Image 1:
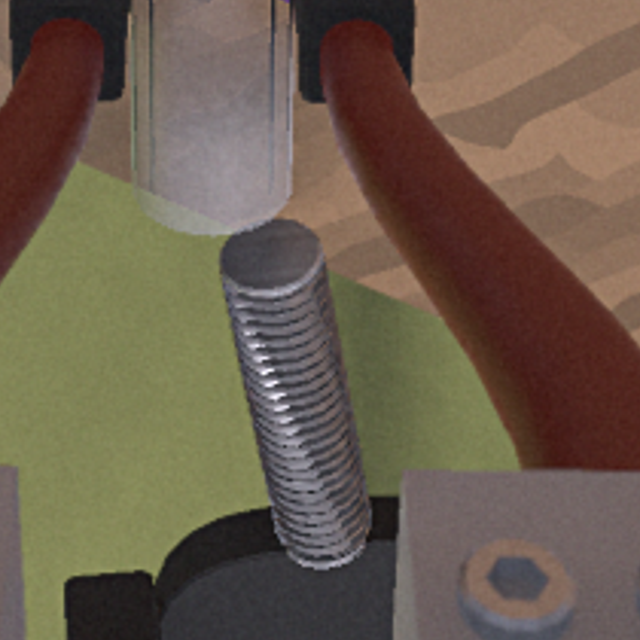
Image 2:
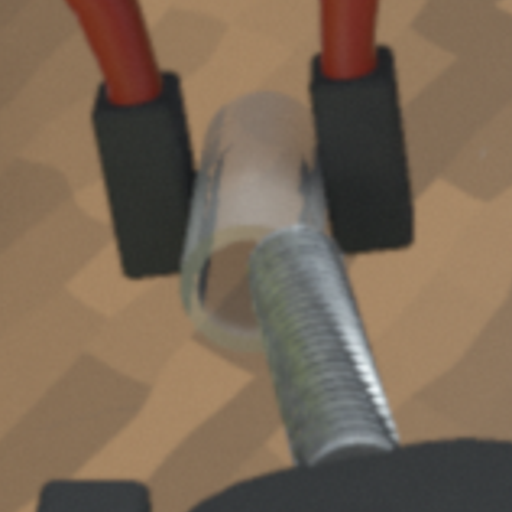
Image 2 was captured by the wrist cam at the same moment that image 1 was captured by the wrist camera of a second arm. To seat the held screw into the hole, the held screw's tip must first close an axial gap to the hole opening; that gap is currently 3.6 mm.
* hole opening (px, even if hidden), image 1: [211, 184]
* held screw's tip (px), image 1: [269, 253]
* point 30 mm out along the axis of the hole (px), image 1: [210, 489]
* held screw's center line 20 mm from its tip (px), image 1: [307, 439]
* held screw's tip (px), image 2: [294, 266]
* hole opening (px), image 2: [250, 289]
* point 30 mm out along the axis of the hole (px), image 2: [229, 478]
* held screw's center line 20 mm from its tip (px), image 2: [332, 402]
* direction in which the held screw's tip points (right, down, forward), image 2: [-0.15, -0.53, 0.83]
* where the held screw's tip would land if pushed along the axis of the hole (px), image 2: [295, 246]
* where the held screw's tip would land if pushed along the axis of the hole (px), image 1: [270, 213]
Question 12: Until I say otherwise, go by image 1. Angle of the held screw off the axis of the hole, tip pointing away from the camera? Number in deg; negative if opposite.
-5
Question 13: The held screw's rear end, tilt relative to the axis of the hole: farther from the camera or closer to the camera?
farther
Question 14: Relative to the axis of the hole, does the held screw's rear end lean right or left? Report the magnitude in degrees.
9° right
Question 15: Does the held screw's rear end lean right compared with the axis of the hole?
yes
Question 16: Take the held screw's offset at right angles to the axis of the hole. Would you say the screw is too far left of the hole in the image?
No
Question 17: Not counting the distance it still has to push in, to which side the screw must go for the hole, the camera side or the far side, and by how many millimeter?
To the far side, 3.3 mm.
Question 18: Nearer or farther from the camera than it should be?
nearer
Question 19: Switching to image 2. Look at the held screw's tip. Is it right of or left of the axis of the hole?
right
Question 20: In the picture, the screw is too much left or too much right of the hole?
Too much right
